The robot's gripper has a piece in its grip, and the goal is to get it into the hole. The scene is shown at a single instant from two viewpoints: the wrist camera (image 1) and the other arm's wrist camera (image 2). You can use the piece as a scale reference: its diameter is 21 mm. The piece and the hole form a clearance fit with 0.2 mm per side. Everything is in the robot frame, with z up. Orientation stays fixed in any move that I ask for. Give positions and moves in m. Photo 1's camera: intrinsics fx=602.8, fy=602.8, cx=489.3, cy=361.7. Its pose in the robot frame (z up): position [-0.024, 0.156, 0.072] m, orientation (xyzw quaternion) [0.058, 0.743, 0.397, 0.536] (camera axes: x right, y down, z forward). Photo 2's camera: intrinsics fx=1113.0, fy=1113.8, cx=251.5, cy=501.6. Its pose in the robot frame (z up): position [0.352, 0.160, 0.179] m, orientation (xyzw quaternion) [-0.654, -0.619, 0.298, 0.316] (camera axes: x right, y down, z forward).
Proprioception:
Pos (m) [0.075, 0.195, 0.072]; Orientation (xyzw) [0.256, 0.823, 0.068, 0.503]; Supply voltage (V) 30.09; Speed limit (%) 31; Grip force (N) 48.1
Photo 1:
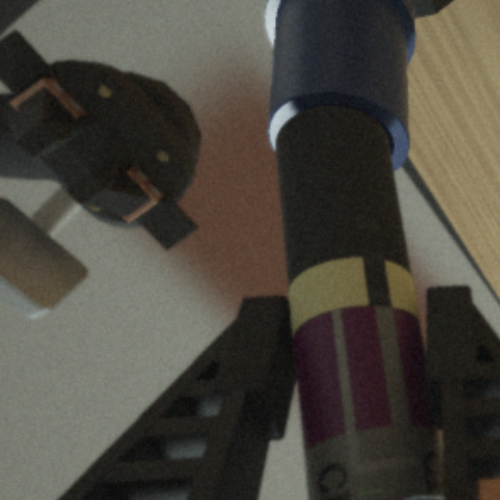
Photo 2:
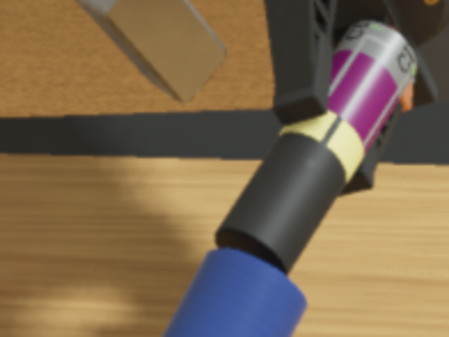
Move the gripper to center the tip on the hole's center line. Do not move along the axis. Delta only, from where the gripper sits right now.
[0.004, 0.004, 0.001]

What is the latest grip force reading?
48.1 N
